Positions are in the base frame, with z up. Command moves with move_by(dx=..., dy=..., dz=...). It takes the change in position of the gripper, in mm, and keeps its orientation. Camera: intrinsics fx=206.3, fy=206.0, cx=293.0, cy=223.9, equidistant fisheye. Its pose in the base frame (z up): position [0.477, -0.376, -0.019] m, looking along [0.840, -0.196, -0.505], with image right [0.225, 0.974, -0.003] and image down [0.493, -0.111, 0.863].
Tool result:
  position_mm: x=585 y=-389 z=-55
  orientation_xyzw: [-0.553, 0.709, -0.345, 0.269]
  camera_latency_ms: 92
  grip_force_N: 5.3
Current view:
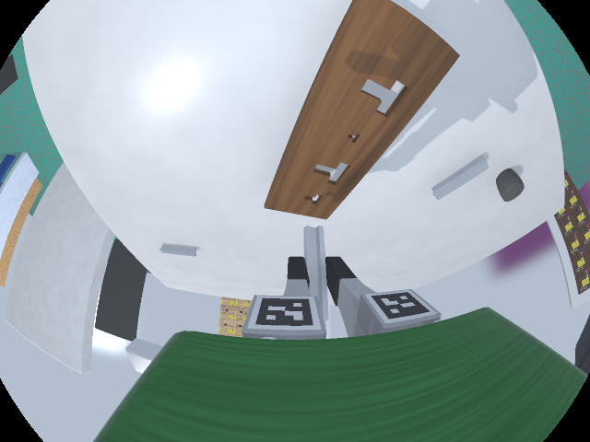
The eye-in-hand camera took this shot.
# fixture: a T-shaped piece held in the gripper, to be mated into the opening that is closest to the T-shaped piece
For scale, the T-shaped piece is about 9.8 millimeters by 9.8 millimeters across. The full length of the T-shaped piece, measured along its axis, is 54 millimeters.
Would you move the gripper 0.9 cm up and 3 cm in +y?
move_by(dx=0, dy=30, dz=9)

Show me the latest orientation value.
[-0.553, 0.709, -0.345, 0.269]

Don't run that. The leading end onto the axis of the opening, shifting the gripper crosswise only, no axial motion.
move_by(dx=-2, dy=1, dz=0)
